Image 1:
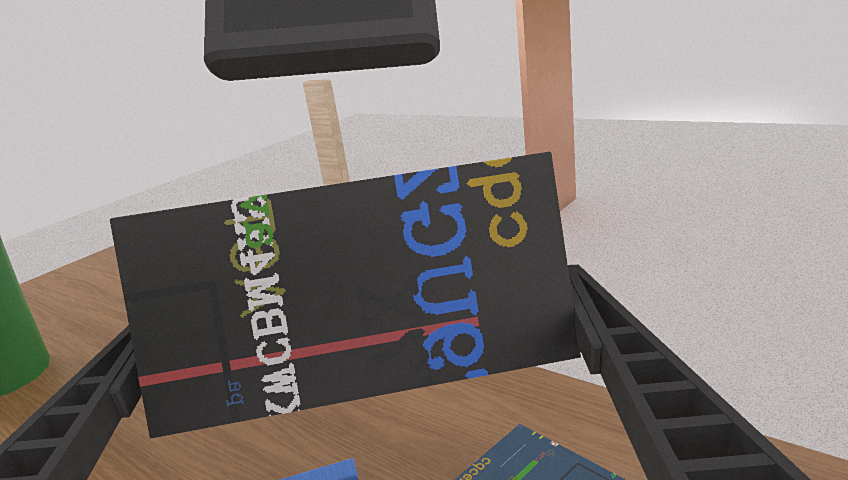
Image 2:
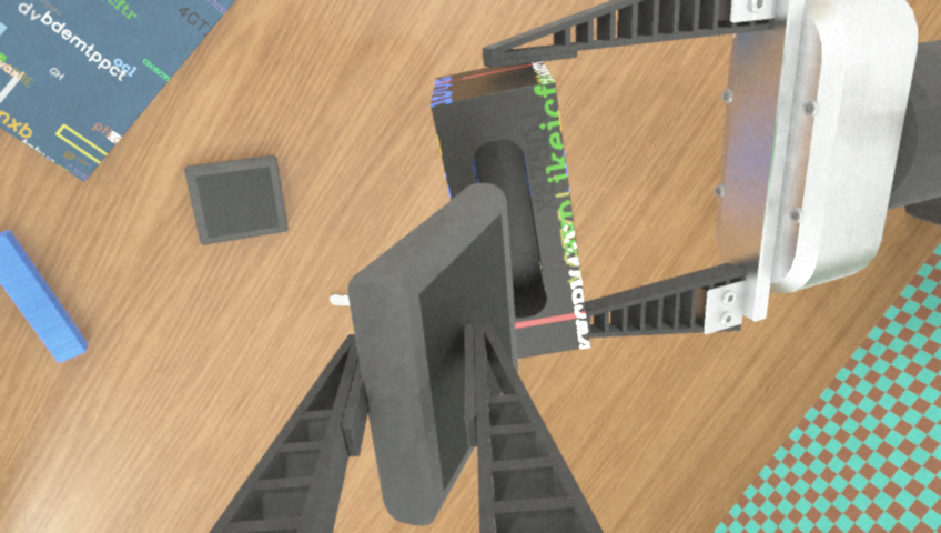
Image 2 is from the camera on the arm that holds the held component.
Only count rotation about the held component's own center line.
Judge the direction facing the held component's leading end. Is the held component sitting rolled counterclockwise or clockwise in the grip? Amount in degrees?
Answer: counterclockwise, 0.8°
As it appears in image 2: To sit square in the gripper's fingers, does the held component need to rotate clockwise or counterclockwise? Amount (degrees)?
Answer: counterclockwise, 0.8°
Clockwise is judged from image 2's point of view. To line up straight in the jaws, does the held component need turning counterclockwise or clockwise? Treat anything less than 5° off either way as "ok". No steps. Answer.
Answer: ok
